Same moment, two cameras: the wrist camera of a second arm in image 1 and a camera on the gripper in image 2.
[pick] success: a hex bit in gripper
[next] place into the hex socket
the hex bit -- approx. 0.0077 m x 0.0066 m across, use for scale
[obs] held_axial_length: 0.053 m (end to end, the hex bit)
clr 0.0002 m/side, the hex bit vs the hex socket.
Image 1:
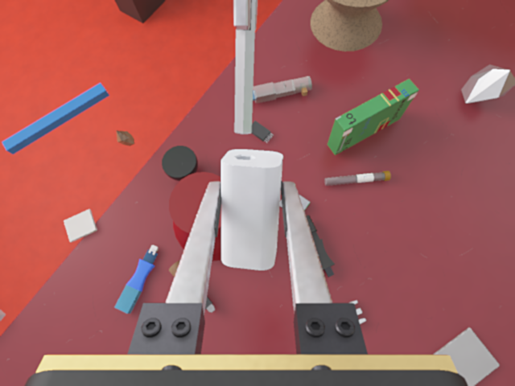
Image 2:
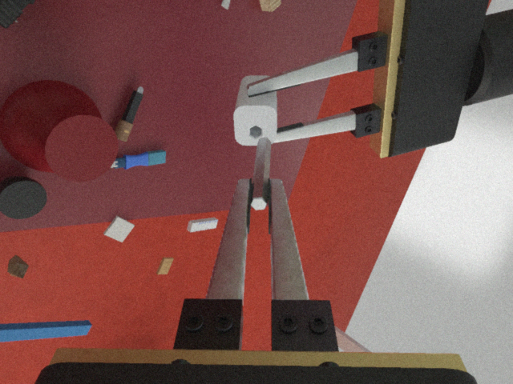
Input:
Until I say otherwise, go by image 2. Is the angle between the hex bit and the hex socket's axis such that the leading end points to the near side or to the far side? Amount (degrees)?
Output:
0°

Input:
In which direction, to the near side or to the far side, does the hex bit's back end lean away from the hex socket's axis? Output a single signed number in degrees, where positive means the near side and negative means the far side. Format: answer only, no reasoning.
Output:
0

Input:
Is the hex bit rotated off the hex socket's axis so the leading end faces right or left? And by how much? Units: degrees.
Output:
right, 1°

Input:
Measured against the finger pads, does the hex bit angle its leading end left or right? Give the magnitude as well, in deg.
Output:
right, 2°

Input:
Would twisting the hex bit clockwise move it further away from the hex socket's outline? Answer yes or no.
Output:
Yes

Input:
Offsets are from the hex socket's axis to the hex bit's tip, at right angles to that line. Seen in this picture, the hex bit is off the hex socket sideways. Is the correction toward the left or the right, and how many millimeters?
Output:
Toward the left, 5 mm
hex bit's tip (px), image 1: (243, 132)
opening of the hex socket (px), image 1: (244, 157)
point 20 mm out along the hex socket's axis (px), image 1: (245, 109)
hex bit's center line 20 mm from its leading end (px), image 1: (244, 80)
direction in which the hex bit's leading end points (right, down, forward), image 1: [-0.04, 0.93, 0.37]
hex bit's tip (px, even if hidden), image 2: (264, 142)
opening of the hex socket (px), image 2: (255, 132)
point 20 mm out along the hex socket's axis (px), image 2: (253, 150)
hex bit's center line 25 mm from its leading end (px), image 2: (261, 167)
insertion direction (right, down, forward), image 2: [0.04, -0.61, 0.79]
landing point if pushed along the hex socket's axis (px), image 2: (264, 132)
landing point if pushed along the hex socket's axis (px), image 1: (242, 160)
